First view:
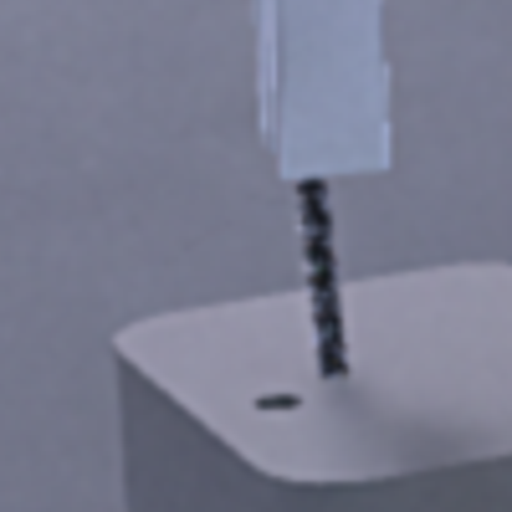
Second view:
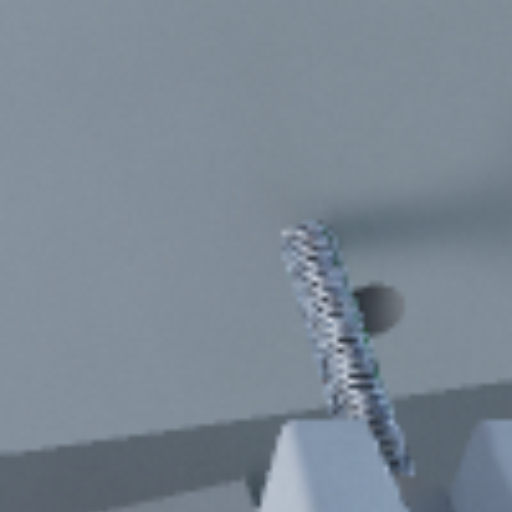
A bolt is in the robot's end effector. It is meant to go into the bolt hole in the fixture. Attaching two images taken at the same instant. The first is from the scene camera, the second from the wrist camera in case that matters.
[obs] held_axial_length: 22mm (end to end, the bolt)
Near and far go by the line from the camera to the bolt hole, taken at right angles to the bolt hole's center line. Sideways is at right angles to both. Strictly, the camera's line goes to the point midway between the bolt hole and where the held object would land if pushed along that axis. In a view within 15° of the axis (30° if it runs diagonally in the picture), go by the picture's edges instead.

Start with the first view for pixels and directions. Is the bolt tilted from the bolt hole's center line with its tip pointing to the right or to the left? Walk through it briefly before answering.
Tip at (334, 375)
10 mm back along its center line: (321, 264)
If it were straight, that would be at (327, 266)
The difference has a component of 6.4 px to the left
At about 11.27 px/mm, that's 6.4 / 11.27 = 0.6 mm
Its back end leans asin(0.6 / 10) = 3° that way, so its tip points to the right
Answer: right
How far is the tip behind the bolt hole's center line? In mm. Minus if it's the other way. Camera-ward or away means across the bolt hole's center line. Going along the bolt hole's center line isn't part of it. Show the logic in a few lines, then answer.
The first view: tip at (334, 375), bolt hole at (278, 402)
The second view: tip at (306, 239), bolt hole at (369, 311)
Let g be the gap along the axis, d the offset away from the first view's camera, and s the offset to the right in the first view
s ≈ 5.1 mm
In the first view it looks 2.0 mm out along the axis: 0.95 g + 0.31 d = 2.0
In the second view it looks -1.3 mm across the axis (right is positive): -0.79 d + 0.62 s = -1.3
Solving: g = 0.3 mm, d = 5.6 mm
Answer: 5.6
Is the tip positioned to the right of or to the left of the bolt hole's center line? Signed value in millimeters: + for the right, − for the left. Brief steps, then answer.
Tip at (334, 375), bolt hole at (278, 402)
Gap along the axis ≈ 0.3 mm
Pushed straight in, it lands at (334, 378)
Its miss has a component of 57.6 px to the right
Scale that way ≈ 11.32 px/mm
Offset = 57.6 / 11.32 = 5.1 mm
Answer: 5.1
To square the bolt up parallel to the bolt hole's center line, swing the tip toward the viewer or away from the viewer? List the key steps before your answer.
If it were straight, the bolt would be seen about 72° from end-on
It's seen about 76° from end-on
Its back end leans 76 - 72 = 4° away from the viewer, so its tip points toward the viewer
Answer: away
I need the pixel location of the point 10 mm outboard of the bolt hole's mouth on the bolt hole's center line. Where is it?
(271, 292)
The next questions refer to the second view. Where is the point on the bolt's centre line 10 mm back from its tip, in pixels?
(347, 366)
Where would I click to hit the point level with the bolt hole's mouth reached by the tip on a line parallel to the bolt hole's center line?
(305, 236)
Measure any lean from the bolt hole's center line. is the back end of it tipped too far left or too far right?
left
